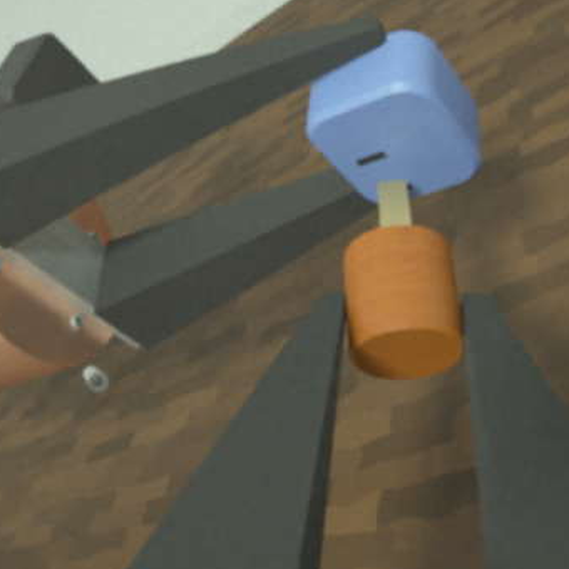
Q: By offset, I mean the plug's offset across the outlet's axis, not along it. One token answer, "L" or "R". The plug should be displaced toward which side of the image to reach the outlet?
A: L
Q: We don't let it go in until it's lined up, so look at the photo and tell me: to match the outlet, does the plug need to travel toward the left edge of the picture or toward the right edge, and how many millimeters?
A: Toward the left edge, 1.6 mm
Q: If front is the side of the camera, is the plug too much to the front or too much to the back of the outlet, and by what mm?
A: Too much to the back, 3.1 mm.
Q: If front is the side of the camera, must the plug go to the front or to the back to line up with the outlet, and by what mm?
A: To the front, 3.1 mm.
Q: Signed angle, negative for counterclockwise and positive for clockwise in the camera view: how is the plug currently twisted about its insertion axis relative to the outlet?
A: 29°
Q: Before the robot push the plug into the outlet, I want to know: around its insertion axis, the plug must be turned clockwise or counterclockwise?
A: Counterclockwise
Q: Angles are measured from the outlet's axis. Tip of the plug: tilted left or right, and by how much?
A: Left by 6°
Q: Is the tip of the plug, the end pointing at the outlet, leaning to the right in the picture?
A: No
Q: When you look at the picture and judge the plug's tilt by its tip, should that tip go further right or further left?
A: The tip should go further right.
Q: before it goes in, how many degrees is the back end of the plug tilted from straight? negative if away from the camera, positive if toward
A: +3°
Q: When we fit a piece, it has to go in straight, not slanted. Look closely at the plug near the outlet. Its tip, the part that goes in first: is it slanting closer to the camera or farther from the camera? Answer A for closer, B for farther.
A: B
